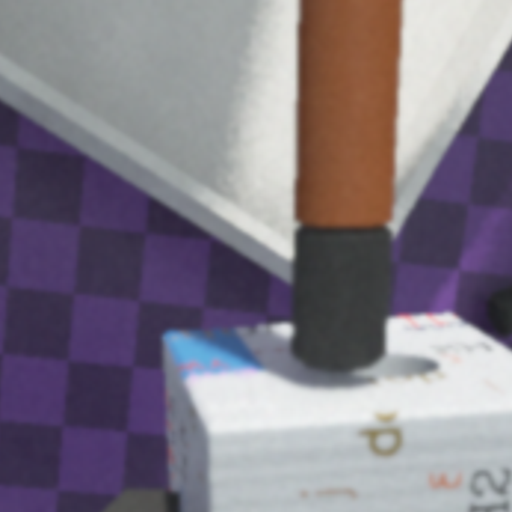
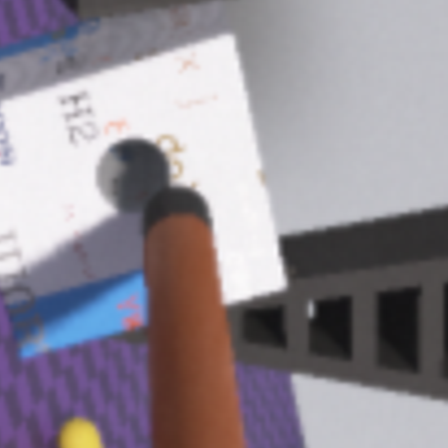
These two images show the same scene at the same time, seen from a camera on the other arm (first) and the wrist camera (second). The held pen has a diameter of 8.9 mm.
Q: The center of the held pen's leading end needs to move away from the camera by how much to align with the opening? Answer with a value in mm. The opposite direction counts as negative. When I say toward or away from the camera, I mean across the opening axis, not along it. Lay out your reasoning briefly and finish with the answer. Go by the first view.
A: The first view: leading end at [338, 362], opening at [391, 365]
The second view: leading end at [176, 217], opening at [133, 175]
Let g be the gap along the axis, d the offset away from the first view's camera, and s the offset to the right in the first view
s ≈ -5.0 mm
In the first view it looks 0.2 mm out along the axis: 0.97 g + 0.25 d + 0.01 s = 0.2
In the second view it looks 5.2 mm across the axis (right is positive): -1.0 d + 0.08 s = 5.2
Solving: g = 1.7 mm, d = -5.6 mm
Final answer: 5.6

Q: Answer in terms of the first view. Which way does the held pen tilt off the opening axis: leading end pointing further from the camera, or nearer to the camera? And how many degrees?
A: nearer, 1 deg

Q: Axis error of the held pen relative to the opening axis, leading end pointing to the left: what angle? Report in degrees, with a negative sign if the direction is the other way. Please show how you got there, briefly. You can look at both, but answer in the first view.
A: Leading end at [338, 362]
20 mm back along its center line: [346, 133]
If it were straight, that would be at [340, 134]
The difference has a component of 5.1 px to the right
At about 11.68 px/mm, that's 5.1 / 11.68 = 0.4 mm
Its tail end leans asin(0.4 / 20) = 1° that way, so its leading end points to the left
Final answer: 1
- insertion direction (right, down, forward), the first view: [0.04, 0.92, 0.39]
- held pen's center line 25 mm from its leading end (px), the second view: [182, 285]
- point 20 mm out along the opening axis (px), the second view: [136, 229]
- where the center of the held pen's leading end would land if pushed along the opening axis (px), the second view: [176, 213]
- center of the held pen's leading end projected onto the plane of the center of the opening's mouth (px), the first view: [337, 380]

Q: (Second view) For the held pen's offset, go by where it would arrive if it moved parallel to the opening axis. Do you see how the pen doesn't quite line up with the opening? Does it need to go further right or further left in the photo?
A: It needs to go further left.

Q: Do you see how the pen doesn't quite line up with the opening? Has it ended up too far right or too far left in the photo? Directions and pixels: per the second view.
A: It's ended up too far right.
